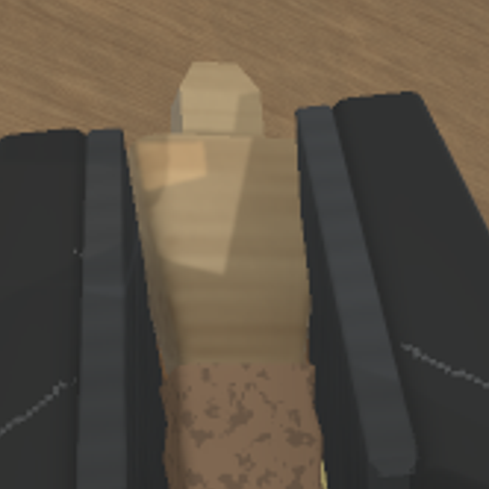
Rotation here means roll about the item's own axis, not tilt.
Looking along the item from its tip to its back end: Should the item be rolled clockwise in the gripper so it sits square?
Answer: yes
